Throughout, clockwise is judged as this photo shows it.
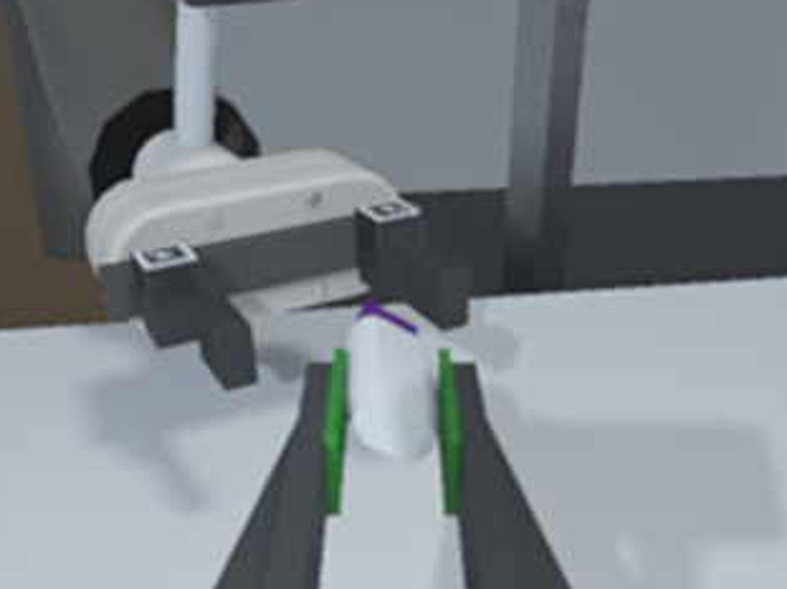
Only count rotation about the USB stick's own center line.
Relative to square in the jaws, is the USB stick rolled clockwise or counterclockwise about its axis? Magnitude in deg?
30.4 deg clockwise
